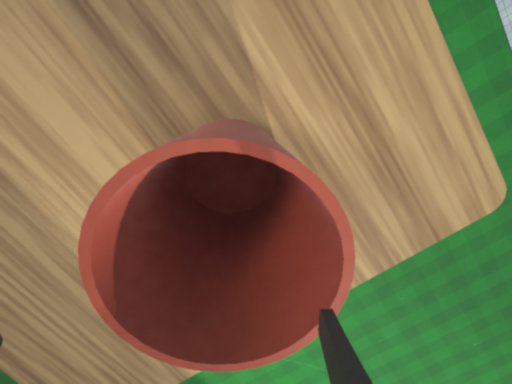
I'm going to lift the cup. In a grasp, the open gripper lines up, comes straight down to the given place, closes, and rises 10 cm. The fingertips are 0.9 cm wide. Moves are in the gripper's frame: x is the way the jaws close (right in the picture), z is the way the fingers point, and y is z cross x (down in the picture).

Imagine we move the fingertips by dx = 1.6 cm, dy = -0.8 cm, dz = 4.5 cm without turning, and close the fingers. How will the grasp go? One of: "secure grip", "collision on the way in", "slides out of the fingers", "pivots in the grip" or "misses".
secure grip

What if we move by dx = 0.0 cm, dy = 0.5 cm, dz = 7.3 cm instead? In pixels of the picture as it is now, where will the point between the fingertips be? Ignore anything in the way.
(196, 220)

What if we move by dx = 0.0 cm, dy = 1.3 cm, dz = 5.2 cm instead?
(191, 260)
